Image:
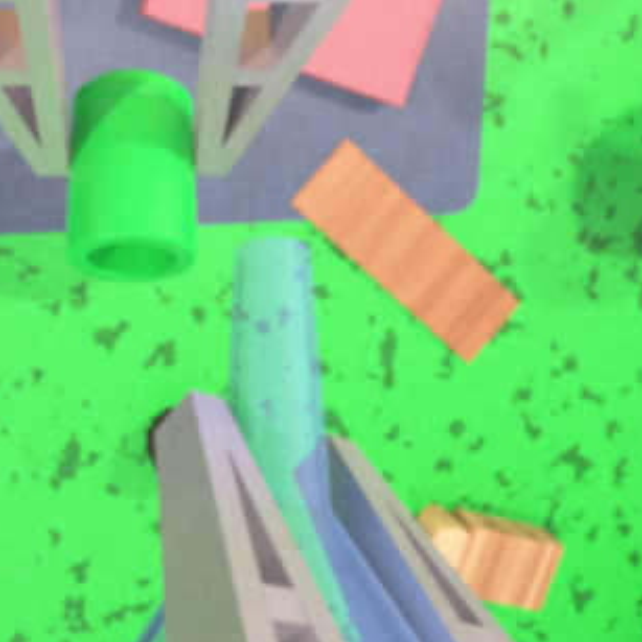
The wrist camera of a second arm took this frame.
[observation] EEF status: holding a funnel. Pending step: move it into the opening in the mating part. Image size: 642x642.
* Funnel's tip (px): (271, 251)
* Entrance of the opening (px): (131, 261)
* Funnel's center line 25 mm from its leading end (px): (275, 468)
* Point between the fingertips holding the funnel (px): (259, 437)
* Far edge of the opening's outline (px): (134, 277)
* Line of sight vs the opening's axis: 68°
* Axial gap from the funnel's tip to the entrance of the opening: 5 mm
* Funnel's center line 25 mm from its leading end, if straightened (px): (287, 467)
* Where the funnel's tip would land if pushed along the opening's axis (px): (268, 214)
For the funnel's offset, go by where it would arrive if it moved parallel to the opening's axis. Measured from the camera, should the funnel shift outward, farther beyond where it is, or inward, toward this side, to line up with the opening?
Outward
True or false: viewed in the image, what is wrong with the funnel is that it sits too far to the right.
True
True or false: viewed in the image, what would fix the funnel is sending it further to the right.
False
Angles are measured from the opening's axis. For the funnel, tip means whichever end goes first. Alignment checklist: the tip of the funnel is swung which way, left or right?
right
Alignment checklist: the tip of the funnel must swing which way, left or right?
left
